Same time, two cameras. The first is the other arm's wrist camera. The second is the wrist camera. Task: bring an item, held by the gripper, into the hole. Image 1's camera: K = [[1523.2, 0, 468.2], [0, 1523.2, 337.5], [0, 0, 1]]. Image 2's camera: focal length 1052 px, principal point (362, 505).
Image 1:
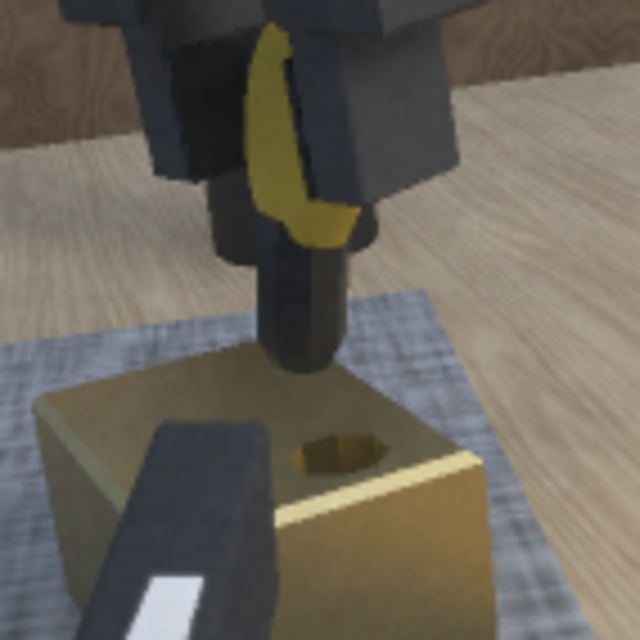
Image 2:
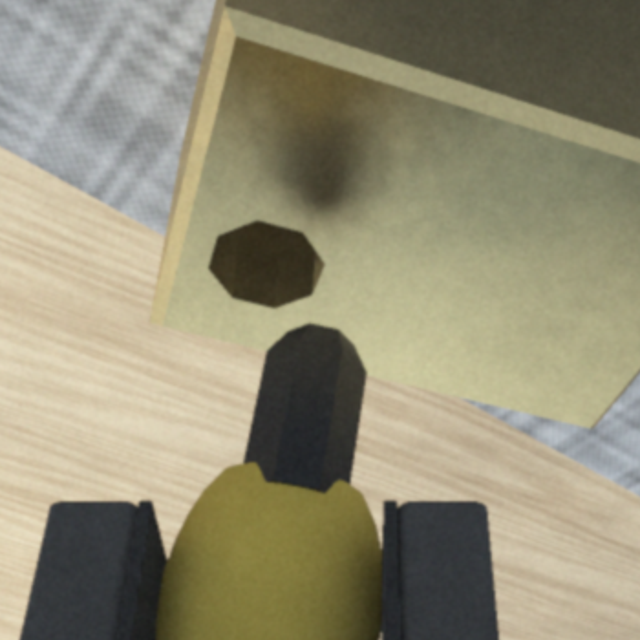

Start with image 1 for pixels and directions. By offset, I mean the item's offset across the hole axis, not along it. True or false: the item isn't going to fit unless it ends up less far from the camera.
True

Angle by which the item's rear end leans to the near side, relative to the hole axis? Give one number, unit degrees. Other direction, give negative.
1.3
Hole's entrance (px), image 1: (338, 454)
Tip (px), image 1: (301, 362)
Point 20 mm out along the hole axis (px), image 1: (323, 330)
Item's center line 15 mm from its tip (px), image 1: (303, 268)
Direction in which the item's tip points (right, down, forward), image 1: [-0.06, 0.93, 0.35]
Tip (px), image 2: (319, 346)
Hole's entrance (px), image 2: (266, 266)
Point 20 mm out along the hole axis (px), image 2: (254, 382)
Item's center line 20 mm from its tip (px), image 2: (294, 482)
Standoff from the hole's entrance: 13 mm
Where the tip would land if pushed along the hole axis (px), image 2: (323, 274)
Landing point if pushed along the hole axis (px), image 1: (311, 440)
